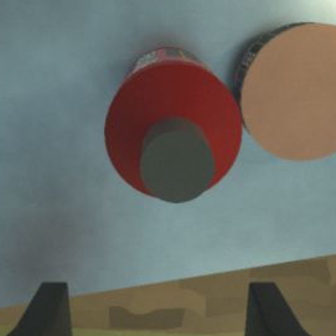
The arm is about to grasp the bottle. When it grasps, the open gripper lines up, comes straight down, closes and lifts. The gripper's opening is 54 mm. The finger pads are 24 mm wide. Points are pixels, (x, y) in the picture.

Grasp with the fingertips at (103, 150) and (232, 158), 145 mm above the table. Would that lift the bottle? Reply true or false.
true
